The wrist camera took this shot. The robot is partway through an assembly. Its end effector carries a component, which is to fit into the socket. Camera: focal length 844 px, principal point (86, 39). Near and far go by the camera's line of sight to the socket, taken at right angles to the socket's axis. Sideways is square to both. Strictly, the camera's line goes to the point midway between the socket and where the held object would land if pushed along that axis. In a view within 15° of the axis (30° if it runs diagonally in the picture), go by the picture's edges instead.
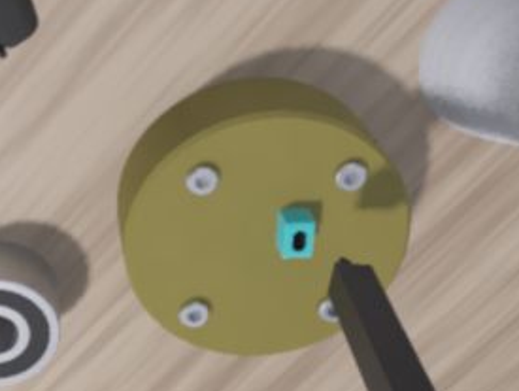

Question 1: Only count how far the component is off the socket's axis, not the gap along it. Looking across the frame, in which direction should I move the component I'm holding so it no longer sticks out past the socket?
To the left.
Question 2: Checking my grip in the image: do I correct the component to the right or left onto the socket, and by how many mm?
Left, 5.2 mm
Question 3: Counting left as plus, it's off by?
-5.2 mm
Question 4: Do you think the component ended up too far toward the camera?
No
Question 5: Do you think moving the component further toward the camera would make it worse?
No
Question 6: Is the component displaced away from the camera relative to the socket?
Yes
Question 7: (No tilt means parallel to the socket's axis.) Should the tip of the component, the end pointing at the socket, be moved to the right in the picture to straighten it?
No
